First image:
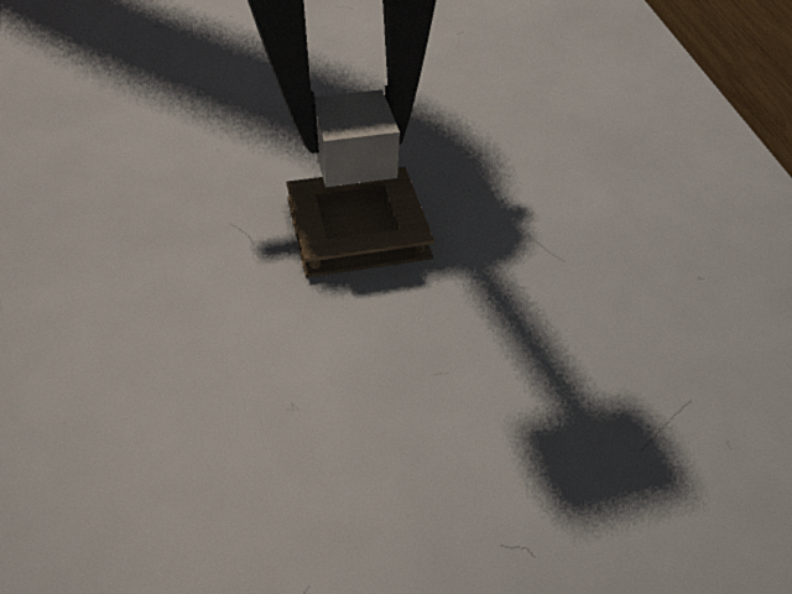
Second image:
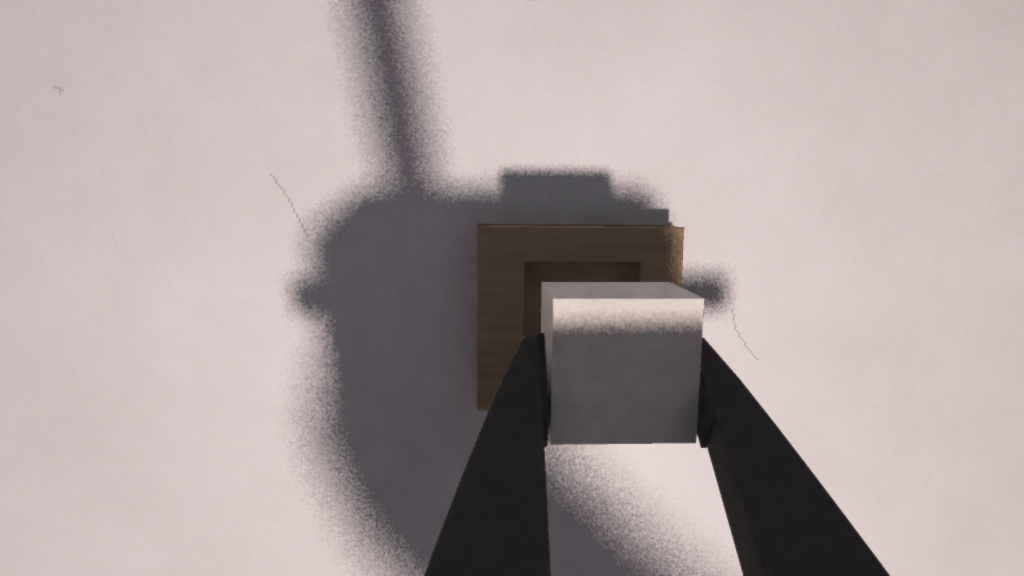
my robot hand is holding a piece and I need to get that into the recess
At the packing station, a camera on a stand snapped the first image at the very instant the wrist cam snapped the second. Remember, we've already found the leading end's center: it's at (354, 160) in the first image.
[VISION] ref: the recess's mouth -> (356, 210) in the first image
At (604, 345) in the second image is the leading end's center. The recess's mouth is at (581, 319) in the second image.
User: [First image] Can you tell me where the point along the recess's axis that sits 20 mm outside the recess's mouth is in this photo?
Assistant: (356, 177)

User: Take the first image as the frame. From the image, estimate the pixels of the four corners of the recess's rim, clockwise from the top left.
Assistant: (314, 191), (383, 182), (400, 229), (327, 239)

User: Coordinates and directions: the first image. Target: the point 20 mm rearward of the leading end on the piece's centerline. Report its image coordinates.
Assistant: (354, 123)

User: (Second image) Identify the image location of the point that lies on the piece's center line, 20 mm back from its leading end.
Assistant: (621, 366)

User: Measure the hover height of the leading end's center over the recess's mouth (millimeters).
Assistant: 30 mm

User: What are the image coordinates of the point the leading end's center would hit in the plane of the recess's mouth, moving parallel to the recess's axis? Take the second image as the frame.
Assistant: (585, 321)

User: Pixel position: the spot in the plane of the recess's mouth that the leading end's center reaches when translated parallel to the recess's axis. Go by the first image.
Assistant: (354, 209)

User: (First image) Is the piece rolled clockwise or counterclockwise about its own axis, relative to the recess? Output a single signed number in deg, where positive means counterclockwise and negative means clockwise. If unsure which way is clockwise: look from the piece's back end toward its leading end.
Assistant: 0

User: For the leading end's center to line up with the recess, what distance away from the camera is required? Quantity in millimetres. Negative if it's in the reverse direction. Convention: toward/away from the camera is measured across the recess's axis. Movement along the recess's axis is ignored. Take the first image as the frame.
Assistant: 0

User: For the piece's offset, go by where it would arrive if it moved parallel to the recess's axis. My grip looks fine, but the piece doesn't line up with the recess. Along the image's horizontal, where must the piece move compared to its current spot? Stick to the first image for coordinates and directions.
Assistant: To the right of it.

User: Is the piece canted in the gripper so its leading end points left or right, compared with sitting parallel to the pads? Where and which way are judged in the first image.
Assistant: right
